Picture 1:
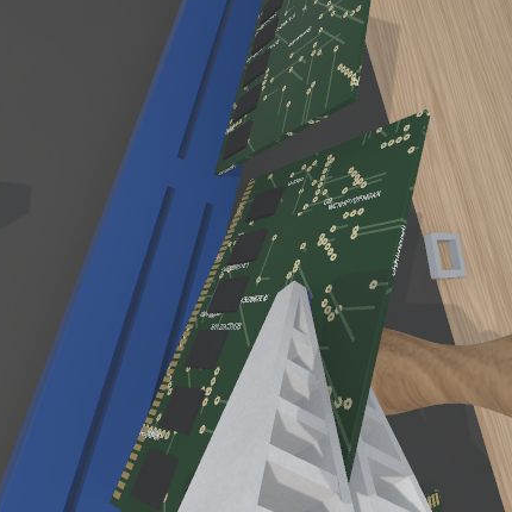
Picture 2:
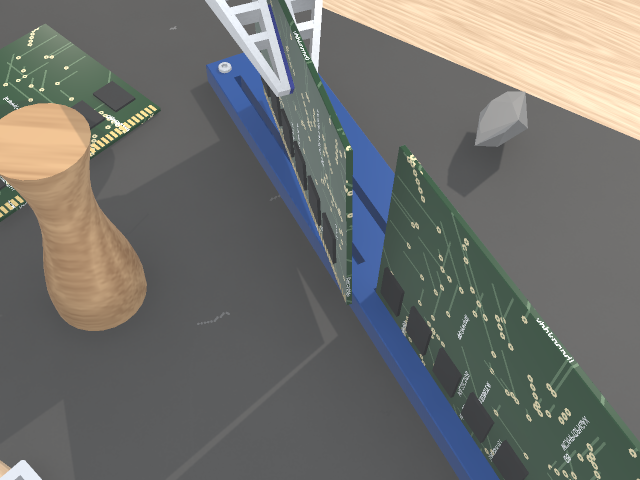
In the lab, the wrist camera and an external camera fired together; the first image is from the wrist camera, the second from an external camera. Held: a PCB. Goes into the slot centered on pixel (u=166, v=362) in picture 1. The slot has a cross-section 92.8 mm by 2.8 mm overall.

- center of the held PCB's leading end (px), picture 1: (193, 314)
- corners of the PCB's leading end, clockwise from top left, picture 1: (247, 185), (250, 188), (119, 493), (114, 491)
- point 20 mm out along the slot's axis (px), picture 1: (200, 364)
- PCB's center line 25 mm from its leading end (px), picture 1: (244, 311)
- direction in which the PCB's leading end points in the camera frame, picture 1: [-0.60, 0.26, 0.75]
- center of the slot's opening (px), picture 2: (293, 161)
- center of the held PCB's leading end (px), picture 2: (303, 187)
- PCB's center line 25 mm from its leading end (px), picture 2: (299, 136)
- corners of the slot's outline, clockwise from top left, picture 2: (235, 79), (241, 77), (363, 258), (355, 261)
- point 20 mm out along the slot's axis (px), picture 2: (293, 119)
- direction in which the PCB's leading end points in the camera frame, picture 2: [0.03, 0.55, 0.83]
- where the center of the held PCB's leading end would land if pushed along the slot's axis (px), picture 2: (303, 191)
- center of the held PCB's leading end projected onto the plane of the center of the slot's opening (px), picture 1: (190, 315)

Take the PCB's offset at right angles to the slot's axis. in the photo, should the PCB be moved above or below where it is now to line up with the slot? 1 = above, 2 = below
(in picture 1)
2

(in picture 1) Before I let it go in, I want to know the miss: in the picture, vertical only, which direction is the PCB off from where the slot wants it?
Up

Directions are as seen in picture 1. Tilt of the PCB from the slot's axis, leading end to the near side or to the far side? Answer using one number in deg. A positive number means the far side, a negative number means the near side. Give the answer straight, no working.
-3

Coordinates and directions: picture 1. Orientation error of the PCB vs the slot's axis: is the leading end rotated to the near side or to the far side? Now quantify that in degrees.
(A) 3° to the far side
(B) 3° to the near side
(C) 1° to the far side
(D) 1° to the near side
B

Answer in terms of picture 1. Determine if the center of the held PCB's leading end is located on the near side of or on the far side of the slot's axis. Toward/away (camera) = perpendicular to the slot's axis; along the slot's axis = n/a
far side

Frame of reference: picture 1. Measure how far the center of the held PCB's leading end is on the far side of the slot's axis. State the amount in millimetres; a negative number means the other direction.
6.5

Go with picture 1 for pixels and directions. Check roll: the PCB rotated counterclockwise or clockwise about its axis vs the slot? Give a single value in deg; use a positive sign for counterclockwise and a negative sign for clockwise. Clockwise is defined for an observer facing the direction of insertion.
-10

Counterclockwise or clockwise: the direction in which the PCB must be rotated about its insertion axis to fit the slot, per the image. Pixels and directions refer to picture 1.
counterclockwise

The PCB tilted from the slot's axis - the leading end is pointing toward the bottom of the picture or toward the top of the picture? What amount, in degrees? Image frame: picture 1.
1° up

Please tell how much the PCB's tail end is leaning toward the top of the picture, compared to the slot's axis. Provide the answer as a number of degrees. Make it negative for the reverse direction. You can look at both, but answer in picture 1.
-1

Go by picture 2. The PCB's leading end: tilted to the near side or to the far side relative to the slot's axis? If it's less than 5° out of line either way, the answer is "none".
none
